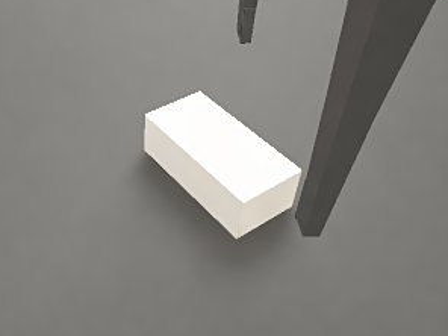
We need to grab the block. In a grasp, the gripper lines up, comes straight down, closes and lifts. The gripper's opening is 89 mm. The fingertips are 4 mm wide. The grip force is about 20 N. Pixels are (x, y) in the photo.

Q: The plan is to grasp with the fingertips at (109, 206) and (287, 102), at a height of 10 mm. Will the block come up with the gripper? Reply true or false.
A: true
